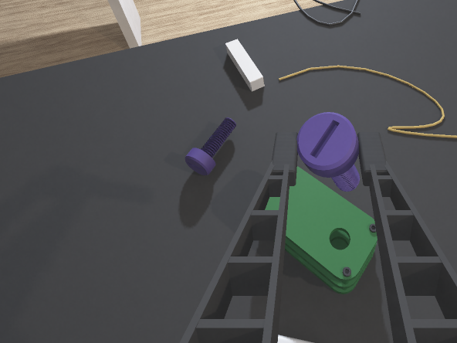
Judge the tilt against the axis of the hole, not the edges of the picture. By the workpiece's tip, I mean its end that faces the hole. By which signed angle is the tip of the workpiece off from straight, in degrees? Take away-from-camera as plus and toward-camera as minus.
+12°
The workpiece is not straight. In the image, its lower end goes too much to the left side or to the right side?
right
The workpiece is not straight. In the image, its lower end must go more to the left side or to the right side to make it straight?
left
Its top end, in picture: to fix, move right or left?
right
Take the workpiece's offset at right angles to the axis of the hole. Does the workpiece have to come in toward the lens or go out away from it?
out
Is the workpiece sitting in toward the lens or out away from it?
in
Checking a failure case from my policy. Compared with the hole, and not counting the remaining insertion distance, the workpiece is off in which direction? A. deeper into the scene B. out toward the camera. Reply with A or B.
B
